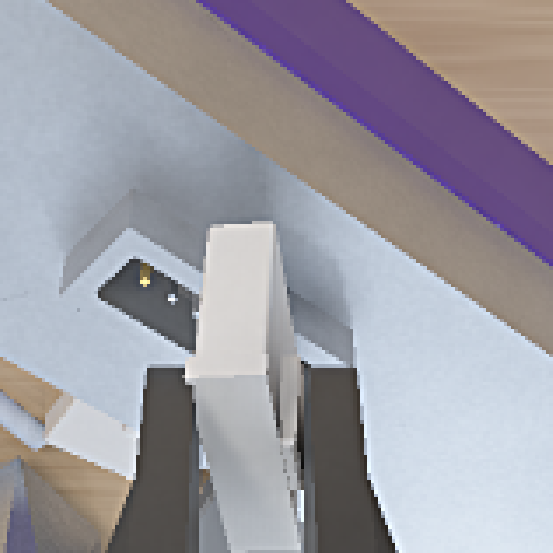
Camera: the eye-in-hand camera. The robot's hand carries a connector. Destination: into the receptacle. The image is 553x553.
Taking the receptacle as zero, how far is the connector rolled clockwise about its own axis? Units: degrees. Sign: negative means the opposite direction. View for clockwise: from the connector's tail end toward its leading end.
42.1

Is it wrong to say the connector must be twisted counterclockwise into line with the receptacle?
No
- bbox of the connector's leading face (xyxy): [207, 218, 304, 392]
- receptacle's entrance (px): (210, 334)

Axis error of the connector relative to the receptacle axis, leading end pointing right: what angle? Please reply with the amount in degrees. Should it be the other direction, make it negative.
2.3

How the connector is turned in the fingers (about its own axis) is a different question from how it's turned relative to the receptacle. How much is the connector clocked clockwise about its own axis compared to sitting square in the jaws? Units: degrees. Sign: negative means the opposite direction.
-8.0
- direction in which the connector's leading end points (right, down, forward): [0.06, -0.77, 0.63]

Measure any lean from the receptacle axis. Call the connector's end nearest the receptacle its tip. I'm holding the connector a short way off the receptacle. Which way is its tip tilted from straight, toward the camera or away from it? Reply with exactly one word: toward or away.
toward

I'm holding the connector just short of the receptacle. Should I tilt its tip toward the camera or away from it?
Away from the camera.

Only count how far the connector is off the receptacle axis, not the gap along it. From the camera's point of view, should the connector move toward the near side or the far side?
Toward the far side.
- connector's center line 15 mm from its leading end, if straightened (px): (257, 441)
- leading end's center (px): (259, 311)
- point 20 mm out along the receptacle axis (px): (202, 507)
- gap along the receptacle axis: 2 mm
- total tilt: 4.2°
